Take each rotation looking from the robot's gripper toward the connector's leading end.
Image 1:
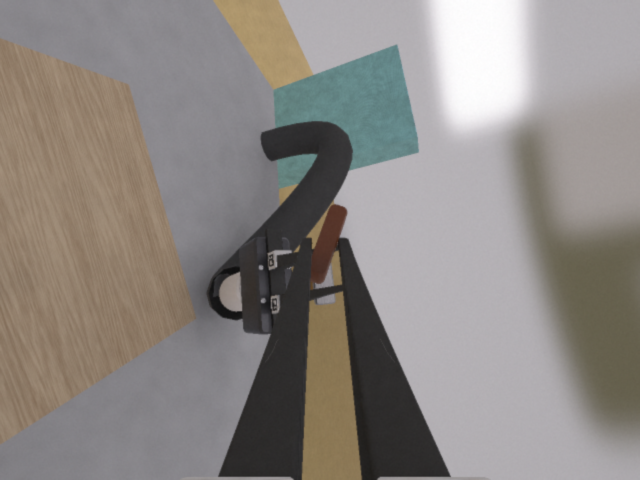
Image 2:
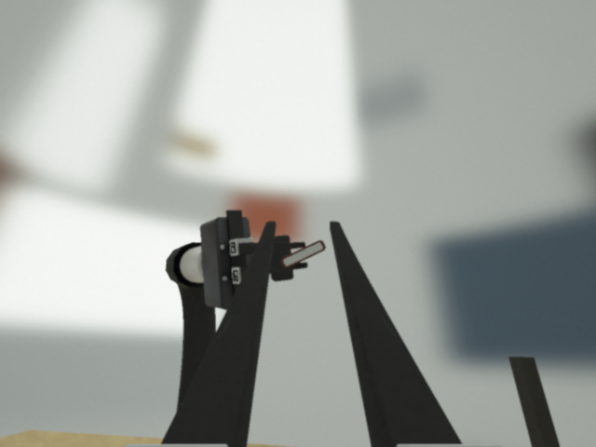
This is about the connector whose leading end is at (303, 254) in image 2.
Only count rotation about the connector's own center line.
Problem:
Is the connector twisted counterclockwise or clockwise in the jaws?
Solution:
clockwise
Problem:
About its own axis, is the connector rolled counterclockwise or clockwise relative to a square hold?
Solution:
clockwise
